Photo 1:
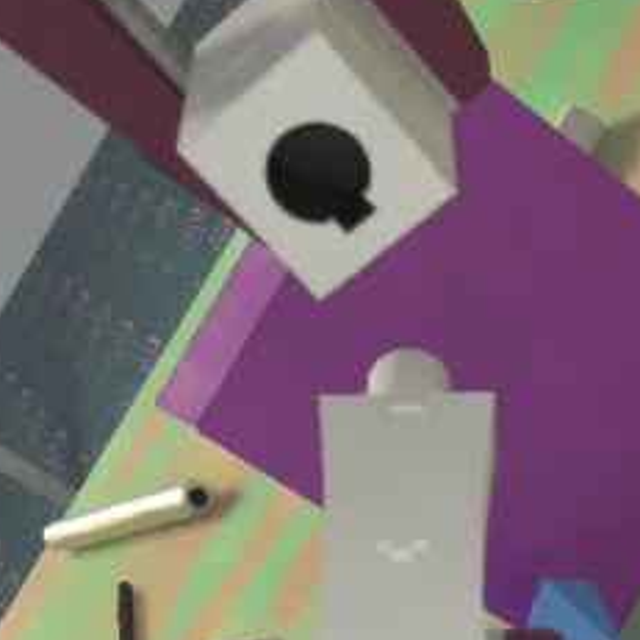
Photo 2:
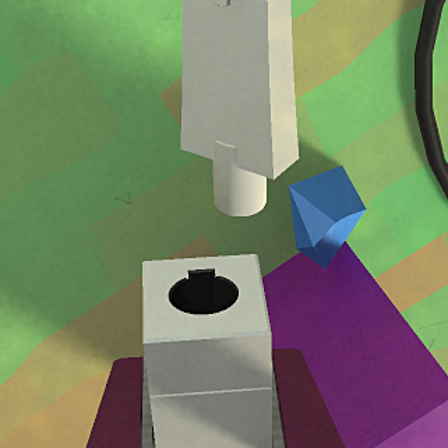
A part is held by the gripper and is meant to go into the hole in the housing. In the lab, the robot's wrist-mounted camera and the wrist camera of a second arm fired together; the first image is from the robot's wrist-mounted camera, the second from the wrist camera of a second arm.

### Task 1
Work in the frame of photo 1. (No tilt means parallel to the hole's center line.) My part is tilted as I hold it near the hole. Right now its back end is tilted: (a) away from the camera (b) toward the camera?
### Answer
b

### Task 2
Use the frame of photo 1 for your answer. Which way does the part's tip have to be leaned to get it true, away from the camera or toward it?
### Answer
Toward

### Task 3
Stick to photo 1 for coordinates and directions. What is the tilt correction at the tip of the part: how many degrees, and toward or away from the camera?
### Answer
2° toward the camera

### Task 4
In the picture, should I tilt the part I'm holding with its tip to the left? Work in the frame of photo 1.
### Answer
Yes

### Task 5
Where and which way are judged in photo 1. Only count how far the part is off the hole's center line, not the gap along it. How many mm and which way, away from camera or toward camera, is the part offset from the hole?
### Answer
19.2 mm away from the camera.

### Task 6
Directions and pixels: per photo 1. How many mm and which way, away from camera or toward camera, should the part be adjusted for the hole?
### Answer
19.2 mm toward the camera.

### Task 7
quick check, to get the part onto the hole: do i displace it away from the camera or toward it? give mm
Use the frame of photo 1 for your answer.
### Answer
toward the camera, 19.2 mm

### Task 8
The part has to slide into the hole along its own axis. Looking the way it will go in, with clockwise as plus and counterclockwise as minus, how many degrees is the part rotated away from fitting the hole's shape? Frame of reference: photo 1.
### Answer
+38°

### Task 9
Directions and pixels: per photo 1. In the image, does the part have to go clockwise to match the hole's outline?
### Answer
No.

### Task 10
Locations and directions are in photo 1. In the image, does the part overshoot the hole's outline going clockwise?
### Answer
Yes.

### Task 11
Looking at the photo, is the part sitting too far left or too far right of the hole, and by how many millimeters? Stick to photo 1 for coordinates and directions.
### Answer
Too far right, 7.9 mm
